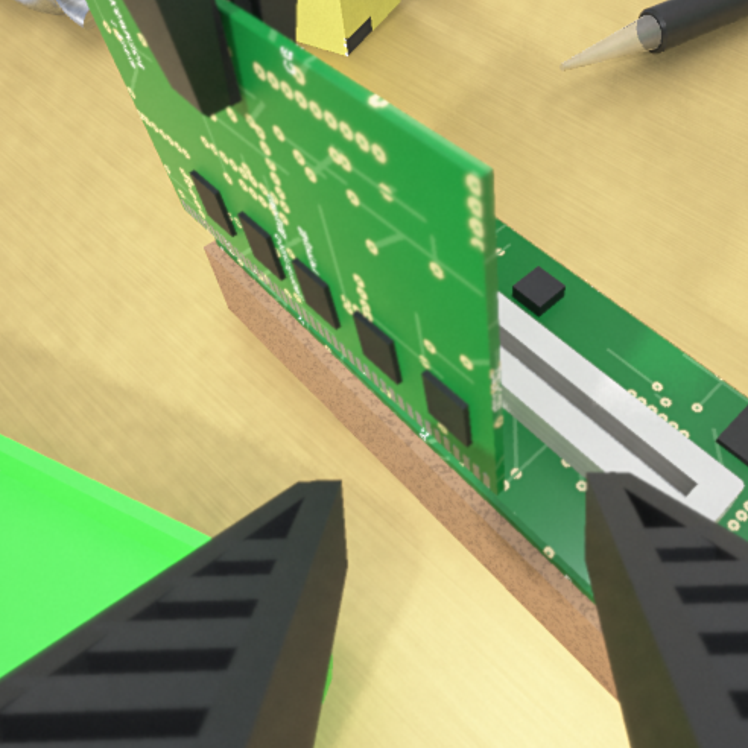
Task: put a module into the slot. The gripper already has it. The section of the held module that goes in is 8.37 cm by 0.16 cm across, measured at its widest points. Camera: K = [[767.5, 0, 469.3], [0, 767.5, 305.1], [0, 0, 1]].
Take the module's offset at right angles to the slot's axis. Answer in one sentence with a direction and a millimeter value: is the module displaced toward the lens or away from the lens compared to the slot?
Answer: It is displaced 1.3 mm toward the lens.
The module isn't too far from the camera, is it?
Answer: No, it isn't.
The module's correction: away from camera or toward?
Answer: Away from the camera.
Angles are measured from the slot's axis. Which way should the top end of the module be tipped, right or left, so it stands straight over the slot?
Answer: It should be tipped right.
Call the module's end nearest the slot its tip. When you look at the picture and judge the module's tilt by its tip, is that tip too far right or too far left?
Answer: The tip is too far right.
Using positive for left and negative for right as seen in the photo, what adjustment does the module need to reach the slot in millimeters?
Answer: -29.3 mm
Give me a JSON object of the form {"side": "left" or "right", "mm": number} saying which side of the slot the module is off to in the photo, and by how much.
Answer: {"side": "left", "mm": 29.3}
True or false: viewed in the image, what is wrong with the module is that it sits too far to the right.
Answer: False
